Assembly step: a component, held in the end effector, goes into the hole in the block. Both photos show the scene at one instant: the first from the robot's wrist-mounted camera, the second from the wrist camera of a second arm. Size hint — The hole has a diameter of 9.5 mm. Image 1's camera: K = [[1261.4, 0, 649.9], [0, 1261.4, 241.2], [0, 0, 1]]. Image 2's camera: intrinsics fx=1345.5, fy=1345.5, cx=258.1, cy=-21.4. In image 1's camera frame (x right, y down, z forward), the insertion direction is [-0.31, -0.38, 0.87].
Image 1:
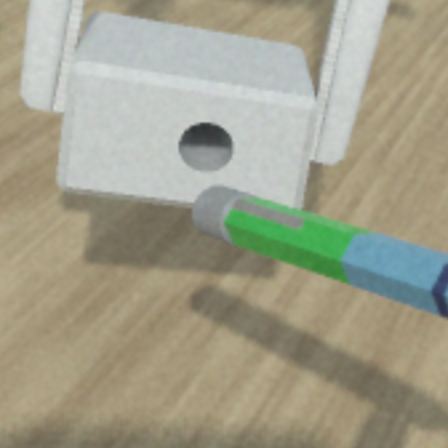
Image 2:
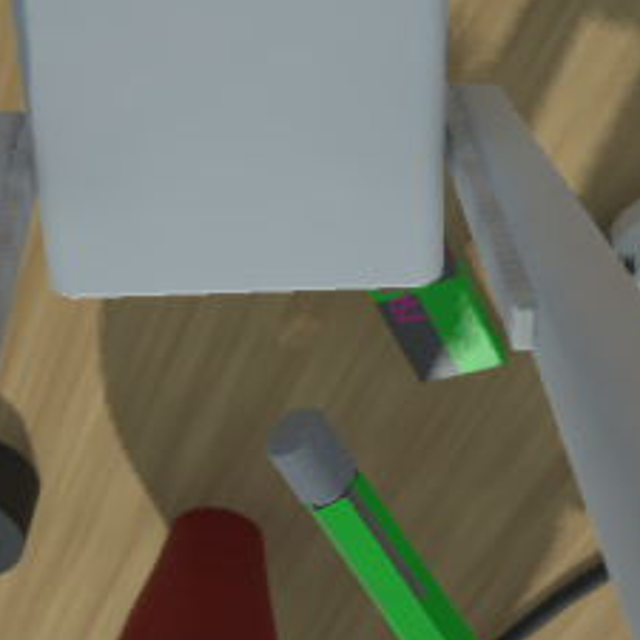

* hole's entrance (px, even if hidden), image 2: [271, 235]
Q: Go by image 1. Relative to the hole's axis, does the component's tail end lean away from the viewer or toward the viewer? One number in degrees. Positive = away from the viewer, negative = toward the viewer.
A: -9
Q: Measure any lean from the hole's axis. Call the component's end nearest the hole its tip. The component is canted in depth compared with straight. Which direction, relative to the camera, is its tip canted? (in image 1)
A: Away from the camera
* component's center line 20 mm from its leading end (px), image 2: [373, 546]
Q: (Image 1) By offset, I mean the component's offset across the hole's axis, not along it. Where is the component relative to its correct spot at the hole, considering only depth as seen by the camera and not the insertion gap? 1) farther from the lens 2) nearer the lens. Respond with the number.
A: 1
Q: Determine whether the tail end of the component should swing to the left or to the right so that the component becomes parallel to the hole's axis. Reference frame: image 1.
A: left
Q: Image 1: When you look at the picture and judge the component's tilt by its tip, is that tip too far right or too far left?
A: The tip is too far left.
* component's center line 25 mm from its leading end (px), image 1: [305, 239]
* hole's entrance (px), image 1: [206, 147]
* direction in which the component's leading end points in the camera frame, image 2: [-0.54, -0.83, -0.16]
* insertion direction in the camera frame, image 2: [-0.05, -0.90, -0.43]
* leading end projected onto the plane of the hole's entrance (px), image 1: [212, 152]
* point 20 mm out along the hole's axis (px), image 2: [278, 370]
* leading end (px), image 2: [290, 425]
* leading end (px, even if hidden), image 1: [212, 210]
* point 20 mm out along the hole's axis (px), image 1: [206, 184]
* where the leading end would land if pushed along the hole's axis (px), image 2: [280, 231]
